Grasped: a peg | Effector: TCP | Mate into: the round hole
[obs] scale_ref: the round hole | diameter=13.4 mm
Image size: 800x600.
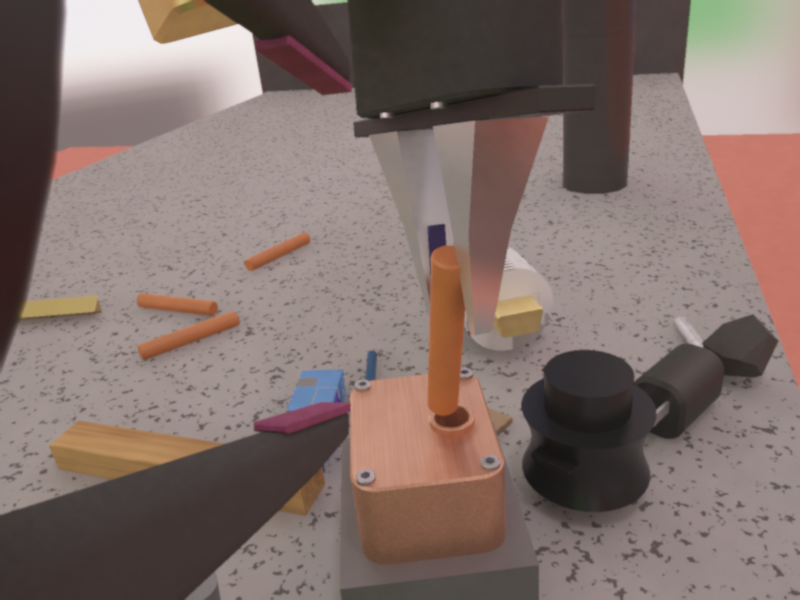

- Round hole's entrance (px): (451, 415)
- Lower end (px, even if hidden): (442, 404)
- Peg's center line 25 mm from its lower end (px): (445, 359)
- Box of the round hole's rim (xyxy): [434, 405, 469, 426]
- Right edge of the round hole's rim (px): (469, 414)
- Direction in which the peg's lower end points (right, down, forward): [0.01, 0.74, 0.68]
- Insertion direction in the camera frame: [0.09, 0.89, 0.45]
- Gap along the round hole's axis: 4.9 mm
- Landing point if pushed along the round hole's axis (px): (443, 415)

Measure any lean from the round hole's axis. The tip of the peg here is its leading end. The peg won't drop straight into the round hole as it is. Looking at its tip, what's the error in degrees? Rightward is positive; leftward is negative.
-5°

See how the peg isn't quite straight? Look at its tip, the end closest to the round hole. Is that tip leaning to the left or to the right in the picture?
Left

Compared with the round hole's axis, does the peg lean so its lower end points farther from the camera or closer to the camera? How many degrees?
16° farther

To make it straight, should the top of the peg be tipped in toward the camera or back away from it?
It should be tipped 16 degrees back away from the camera.

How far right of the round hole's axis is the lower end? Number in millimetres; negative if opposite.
-3.1

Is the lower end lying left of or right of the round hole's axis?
Left

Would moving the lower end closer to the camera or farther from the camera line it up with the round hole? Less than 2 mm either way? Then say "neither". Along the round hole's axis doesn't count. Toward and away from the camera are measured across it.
neither
